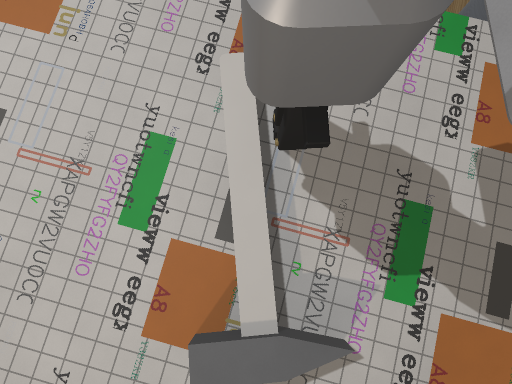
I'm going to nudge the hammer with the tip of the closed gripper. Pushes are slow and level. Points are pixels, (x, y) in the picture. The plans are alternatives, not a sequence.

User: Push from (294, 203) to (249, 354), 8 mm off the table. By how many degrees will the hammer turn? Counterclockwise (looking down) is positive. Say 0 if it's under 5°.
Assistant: 17

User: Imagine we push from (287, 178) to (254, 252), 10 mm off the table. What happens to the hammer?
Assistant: It slides, and turns counterclockwise by about 15° (seen from above).

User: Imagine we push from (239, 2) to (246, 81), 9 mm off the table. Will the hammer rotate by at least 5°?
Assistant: No.

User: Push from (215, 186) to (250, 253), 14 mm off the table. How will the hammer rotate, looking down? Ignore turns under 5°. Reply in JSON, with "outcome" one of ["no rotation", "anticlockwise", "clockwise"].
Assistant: {"outcome": "clockwise"}

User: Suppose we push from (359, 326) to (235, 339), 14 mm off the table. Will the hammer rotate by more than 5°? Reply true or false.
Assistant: false

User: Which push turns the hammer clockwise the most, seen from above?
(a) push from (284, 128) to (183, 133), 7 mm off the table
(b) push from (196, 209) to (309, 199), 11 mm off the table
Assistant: (b)
